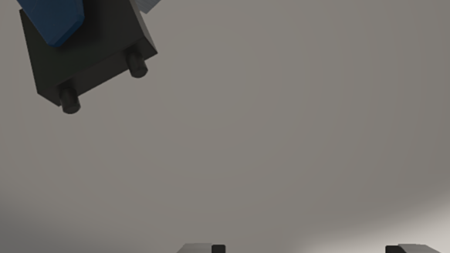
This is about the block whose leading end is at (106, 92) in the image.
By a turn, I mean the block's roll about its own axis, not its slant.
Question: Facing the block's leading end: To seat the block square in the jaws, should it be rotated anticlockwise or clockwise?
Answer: Anticlockwise
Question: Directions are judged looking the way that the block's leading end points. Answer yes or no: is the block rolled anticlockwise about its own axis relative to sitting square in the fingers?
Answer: Yes
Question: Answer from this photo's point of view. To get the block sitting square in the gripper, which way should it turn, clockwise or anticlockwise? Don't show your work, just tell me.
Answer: Anticlockwise
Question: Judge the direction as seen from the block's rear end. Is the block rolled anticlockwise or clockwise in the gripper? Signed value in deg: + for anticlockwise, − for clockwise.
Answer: 19.5
